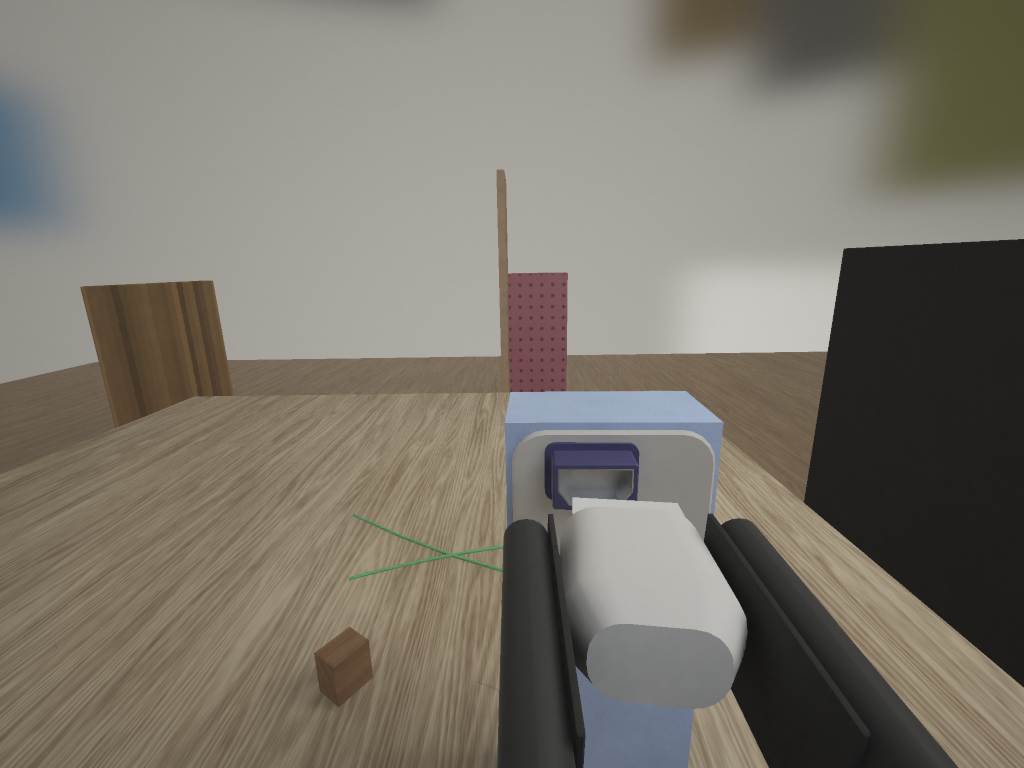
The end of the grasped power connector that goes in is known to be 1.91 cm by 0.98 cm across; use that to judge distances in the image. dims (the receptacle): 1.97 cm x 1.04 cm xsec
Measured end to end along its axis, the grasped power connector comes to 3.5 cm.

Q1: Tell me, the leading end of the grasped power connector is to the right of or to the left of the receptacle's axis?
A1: right
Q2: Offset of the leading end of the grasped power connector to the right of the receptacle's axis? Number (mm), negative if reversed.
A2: 3.5
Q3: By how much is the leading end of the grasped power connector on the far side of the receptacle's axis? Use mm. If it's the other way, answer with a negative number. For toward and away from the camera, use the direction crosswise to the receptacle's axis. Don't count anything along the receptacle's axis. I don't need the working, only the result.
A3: -11.3
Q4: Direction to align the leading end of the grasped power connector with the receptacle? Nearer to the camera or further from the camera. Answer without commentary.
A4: further
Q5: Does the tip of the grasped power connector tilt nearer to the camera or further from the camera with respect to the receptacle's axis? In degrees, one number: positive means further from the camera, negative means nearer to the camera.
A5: 7
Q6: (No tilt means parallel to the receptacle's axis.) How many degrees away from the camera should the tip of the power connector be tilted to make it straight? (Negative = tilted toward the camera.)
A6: -7°
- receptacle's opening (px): (595, 487)
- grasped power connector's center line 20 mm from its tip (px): (638, 587)
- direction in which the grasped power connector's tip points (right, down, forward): [0.12, -0.15, 0.98]
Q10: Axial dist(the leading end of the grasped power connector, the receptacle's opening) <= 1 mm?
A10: no
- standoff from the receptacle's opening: 37.5 mm
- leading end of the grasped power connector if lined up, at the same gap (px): (620, 578)
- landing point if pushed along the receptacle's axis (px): (596, 447)
